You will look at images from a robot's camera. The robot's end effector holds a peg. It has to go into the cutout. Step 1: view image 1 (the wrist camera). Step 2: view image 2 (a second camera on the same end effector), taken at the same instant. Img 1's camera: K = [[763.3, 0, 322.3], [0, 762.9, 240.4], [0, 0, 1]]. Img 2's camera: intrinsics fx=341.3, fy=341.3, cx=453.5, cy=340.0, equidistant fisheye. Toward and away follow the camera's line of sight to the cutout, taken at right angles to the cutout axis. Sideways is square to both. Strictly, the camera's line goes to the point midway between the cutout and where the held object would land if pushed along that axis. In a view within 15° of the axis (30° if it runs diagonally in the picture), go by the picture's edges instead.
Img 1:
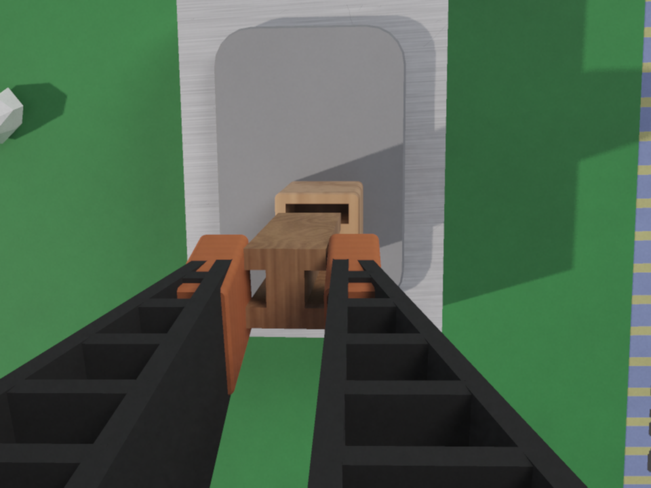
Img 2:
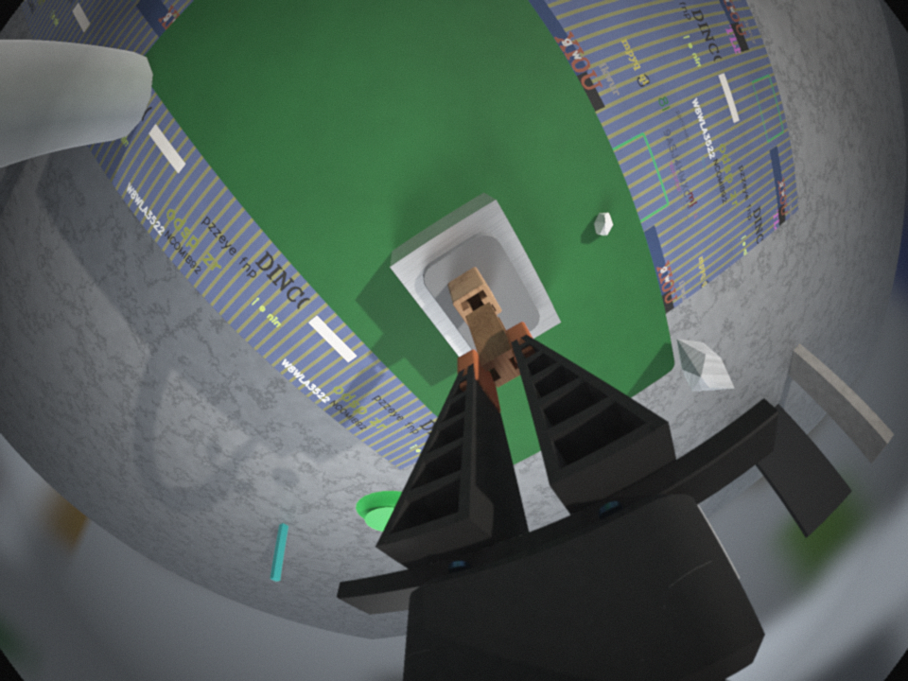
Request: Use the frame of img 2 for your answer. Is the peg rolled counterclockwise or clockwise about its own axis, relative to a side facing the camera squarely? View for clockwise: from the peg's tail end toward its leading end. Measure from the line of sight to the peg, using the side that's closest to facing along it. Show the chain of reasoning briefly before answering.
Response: Across its leading end, its midline runs from (472,326) to (495,312)
Square to the camera, that would run from (471,324) to (496,313)
So it's rolled about 9° counterclockwise
=> Counterclockwise

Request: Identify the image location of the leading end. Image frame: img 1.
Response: (309,243)

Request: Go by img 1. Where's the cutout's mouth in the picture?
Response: (317,234)

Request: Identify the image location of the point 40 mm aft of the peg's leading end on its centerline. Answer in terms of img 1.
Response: (288,282)

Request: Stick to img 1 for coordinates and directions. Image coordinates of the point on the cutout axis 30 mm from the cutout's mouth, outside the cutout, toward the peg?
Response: (305,258)

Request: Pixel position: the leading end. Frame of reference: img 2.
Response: (483,319)

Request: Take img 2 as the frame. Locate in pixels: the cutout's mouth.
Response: (477,307)

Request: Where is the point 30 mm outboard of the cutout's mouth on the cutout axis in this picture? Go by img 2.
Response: (489,334)

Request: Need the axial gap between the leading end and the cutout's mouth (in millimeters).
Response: 14.3 mm

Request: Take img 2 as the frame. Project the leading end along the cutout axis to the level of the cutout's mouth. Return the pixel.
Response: (478,307)

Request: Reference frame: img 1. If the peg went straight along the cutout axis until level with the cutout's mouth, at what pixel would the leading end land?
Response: (315,233)
